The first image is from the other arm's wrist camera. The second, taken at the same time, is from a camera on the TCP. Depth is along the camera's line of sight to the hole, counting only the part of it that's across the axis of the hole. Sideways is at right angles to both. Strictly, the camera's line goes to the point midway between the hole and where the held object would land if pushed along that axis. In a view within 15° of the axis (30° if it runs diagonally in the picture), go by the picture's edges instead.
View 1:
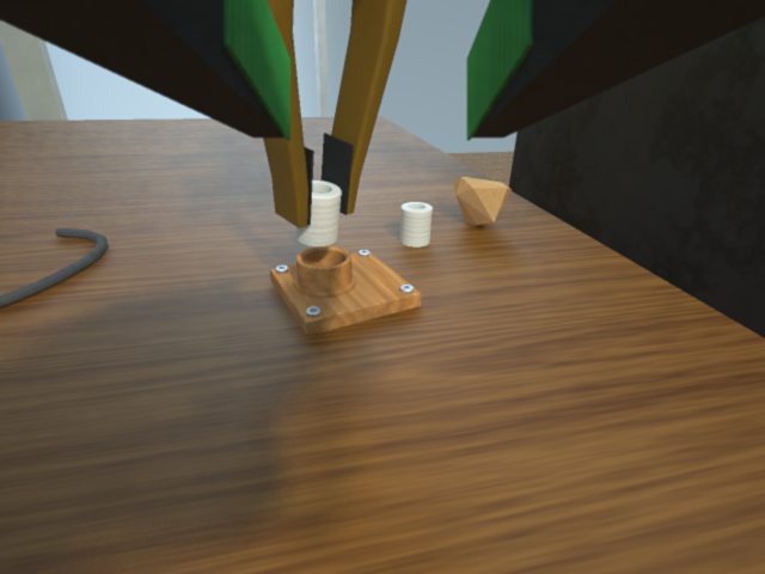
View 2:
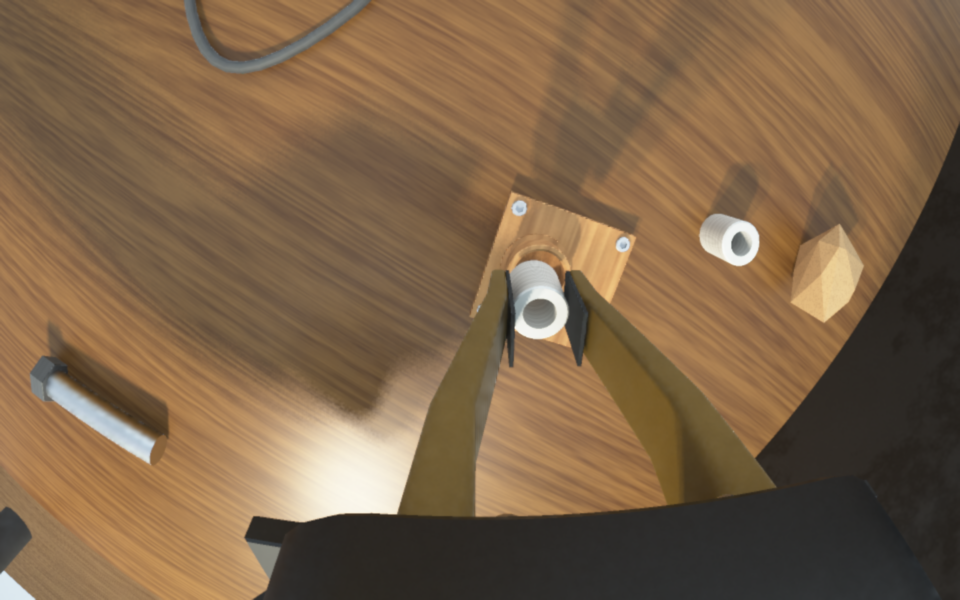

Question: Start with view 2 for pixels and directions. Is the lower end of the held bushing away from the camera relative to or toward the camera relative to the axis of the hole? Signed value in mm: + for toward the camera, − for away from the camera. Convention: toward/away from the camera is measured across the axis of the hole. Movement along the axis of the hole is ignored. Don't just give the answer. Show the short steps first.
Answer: View 2: leading end at [532, 284], hole at [539, 277]
View 1: leading end at [316, 236], hole at [324, 256]
Let g be the gap along the axis, d the offset away from view 2's camera, and s the offset to the right in view 2
s ≈ -3.8 mm
In view 2 it looks 1.6 mm out along the axis: 0.28 g + 0.96 d + 0.03 s = 1.6
In view 1 it looks 10.0 mm out along the axis: 0.91 g - 0.2 d + 0.36 s = 10.0
Solving: g = 12.1 mm, d = -1.7 mm
=> 1.7

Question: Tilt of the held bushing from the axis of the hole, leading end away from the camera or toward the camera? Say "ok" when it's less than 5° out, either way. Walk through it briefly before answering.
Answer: If it were straight, the held bushing would be seen about 17° from end-on
It's seen about 25° from end-on
Its back end leans 25 - 17 = 8° away from the camera, so its leading end points toward the camera
=> toward
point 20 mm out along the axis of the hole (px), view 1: [322, 219]
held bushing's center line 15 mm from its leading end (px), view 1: [317, 208]
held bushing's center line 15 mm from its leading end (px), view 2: [536, 301]
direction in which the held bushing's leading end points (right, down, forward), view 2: [0.00, -0.44, 0.90]
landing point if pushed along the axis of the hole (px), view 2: [529, 277]
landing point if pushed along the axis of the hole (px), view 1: [317, 258]
